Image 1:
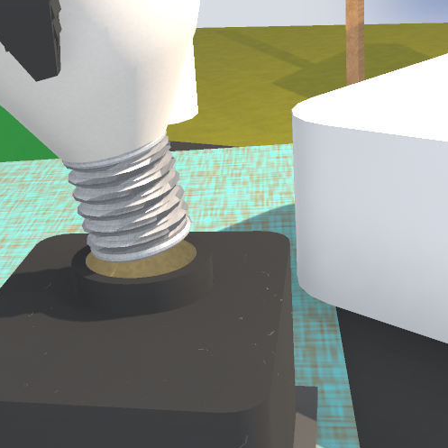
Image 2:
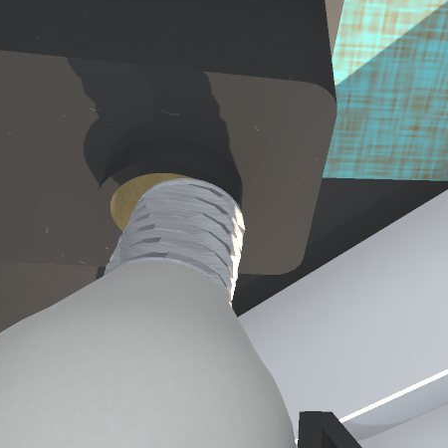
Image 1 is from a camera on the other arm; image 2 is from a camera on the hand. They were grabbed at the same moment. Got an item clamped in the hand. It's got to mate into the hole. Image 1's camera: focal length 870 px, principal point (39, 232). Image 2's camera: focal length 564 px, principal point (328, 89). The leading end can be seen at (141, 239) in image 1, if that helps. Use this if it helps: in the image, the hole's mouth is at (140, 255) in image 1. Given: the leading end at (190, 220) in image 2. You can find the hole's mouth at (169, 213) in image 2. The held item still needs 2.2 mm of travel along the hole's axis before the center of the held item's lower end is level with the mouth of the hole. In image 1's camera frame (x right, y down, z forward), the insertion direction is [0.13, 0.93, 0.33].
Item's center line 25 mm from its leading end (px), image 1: (113, 144)
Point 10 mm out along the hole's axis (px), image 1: (136, 216)
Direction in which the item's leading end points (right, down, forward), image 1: [0.30, 0.89, 0.35]
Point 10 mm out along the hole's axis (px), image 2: (161, 248)
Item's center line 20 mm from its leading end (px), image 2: (169, 287)
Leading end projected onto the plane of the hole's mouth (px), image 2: (191, 212)
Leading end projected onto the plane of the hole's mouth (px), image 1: (142, 247)
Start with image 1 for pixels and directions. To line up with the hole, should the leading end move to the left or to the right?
Left
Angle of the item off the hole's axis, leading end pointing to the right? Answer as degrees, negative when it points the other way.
10
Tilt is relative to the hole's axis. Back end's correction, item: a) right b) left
a
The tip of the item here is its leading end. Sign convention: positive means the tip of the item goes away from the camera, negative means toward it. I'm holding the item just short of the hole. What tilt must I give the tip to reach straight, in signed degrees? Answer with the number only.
-2
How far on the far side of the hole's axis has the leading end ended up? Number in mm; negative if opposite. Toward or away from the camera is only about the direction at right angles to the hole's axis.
5.1
